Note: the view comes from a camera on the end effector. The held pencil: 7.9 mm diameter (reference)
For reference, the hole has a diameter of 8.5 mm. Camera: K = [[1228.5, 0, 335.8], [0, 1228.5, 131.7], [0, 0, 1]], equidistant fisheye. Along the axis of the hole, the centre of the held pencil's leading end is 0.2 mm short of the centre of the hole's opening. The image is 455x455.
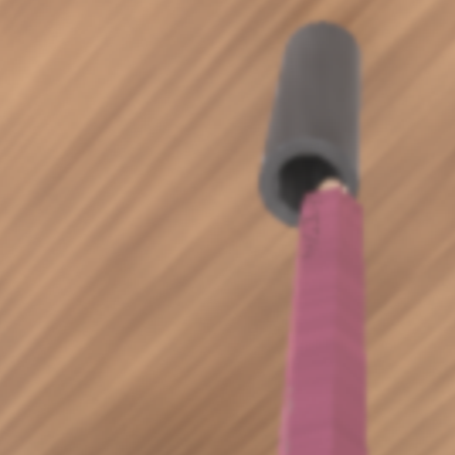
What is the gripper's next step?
Move the held pencil 3.0 mm left and 1.0 mm to the far side. Then push it straight in.
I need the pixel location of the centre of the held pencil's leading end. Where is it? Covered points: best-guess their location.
(332, 181)
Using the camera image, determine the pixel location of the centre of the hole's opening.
(308, 186)
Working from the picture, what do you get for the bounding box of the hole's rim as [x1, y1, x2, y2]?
[275, 155, 341, 216]
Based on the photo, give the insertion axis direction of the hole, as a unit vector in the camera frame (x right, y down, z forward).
[0.02, -0.38, 0.93]
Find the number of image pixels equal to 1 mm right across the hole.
7.9
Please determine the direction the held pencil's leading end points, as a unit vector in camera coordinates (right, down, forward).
[0.01, -0.35, 0.94]
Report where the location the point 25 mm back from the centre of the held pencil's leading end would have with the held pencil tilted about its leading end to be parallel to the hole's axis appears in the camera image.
(326, 276)
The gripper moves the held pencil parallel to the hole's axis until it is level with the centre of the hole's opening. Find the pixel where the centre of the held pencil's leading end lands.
(332, 181)
